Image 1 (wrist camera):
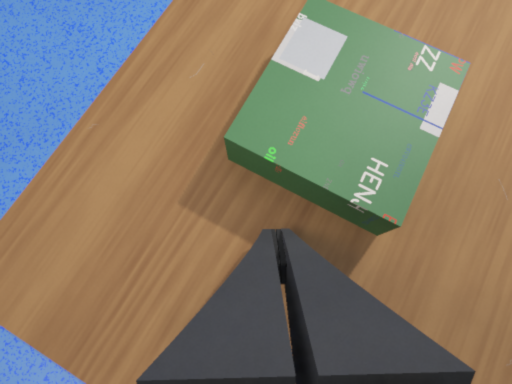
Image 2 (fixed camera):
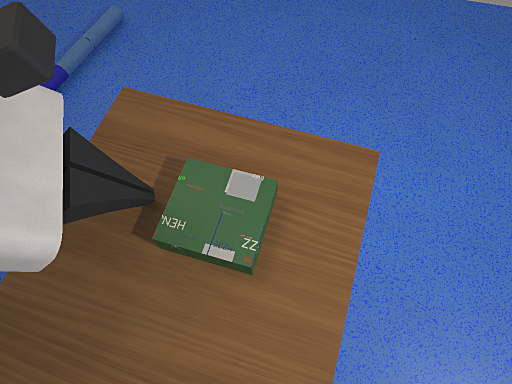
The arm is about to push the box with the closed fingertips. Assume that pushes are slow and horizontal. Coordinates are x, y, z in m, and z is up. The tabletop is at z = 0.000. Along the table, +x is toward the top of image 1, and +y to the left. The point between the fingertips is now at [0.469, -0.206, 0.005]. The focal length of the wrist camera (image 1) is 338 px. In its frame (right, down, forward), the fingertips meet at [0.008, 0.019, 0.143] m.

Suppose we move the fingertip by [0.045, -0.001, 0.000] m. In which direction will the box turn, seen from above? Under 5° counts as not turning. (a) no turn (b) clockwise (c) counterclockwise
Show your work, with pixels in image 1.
The push goes from [275, 237] to [275, 139].
In image 1, it goes mostly up.
The center of mass is at [343, 113]. Projected to the push's height, it's at [339, 120].
The push's line passes left of the center of mass.
Pushing up, left of the center of mass, turns it clockwise.
Answer: b
